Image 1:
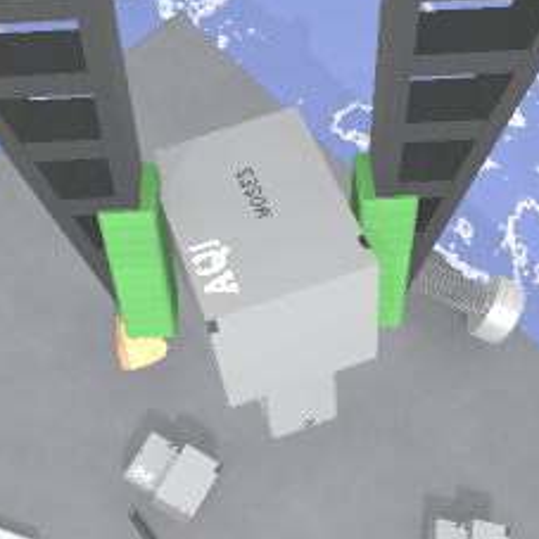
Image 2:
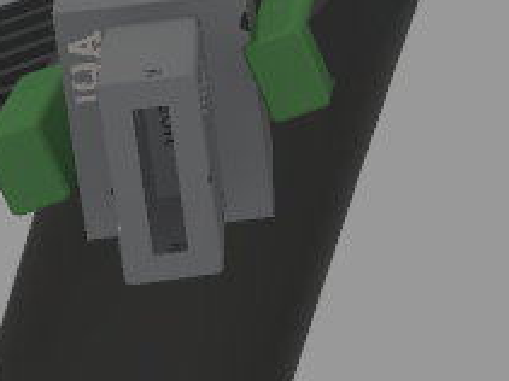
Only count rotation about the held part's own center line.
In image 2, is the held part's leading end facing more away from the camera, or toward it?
Toward
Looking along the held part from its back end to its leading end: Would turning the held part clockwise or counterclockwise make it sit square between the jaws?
Clockwise
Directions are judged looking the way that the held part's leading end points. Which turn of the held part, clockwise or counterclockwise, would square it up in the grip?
Clockwise
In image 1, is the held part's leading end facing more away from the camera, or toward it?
Away
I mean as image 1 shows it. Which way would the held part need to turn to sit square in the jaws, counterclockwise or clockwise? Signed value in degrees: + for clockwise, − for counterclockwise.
16
